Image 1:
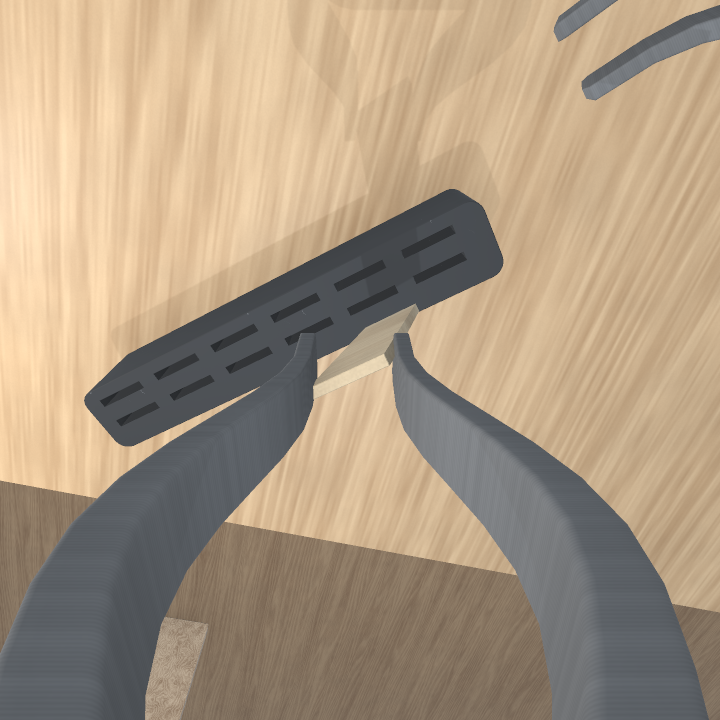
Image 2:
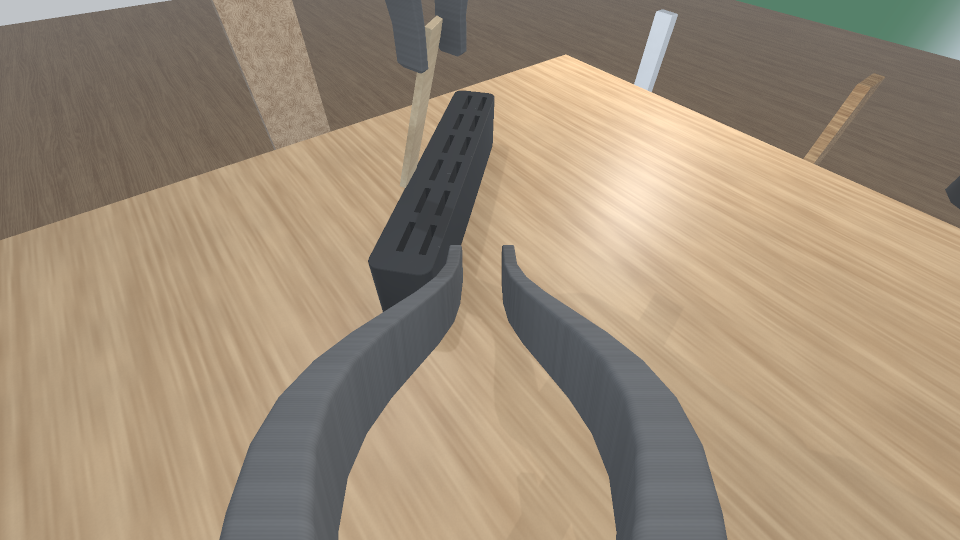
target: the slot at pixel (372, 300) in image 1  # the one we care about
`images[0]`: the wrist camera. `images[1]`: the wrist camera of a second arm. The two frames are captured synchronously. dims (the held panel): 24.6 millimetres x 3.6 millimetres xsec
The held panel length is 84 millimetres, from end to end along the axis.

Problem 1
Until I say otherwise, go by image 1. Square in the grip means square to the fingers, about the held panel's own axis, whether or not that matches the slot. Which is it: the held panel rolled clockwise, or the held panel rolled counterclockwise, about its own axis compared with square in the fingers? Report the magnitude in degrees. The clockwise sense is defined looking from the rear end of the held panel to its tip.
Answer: 28° counterclockwise
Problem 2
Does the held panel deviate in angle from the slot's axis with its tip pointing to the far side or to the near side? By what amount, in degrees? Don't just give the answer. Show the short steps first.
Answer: Tip at (391, 319)
50 mm back along its center line: (370, 347)
If it were straight, that would be at (400, 370)
The difference has a component of 24.2 px to the near side
At about 2.66 px/mm, that's 24.2 / 2.66 = 9.1 mm
Its rear end leans asin(9.1 / 50) = 10° that way, so its tip points to the far side
=> 10° to the far side
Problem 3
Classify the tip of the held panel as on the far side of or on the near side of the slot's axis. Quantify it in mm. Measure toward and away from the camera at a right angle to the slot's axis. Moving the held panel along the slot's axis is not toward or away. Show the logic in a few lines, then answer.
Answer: Image 1: tip at (391, 319), slot at (372, 300)
Image 2: tip at (408, 176), slot at (422, 199)
Let g be the gap along the axis, d the offset away from image 1's camera, and s the offset to the right in image 1
s ≈ 7.7 mm
In image 1 it looks 8.7 mm out along the axis: 0.31 g + 0.95 d - 0.05 s = 8.7
In image 2 it looks 14.4 mm out along the axis: 0.78 g + 0.4 d - 0.48 s = 14.4
Solving: g = 22.0 mm, d = 2.4 mm
=> 2.4 mm to the far side
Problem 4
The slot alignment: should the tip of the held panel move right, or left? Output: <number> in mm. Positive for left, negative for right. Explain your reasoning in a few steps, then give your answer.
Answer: Tip at (391, 319), slot at (372, 300)
Gap along the axis ≈ 21.9 mm
Pushed straight in, it lands at (389, 303)
Its miss has a component of 16.3 px right
Scale that way ≈ 2.12 px/mm
Offset = 16.3 / 2.12 = 7.7 mm
=> 7.7
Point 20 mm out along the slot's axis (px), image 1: (373, 315)
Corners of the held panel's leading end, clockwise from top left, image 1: (365, 327), (415, 303), (419, 310), (369, 334)
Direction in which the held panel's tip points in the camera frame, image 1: [0.21, -0.27, 0.94]
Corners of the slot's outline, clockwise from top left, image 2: (425, 187), (431, 188), (420, 212), (413, 212)
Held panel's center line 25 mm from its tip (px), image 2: (414, 138)
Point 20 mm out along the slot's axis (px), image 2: (419, 174)
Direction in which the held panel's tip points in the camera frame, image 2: [-0.27, 0.69, 0.67]
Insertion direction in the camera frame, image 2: [-0.02, 0.66, 0.75]
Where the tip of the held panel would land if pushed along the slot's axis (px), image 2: (412, 205)
